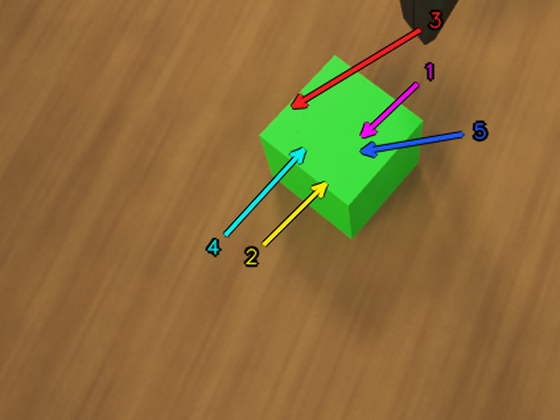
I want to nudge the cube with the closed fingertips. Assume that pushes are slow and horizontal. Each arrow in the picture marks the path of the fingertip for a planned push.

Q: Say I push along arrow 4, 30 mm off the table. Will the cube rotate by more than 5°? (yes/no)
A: yes
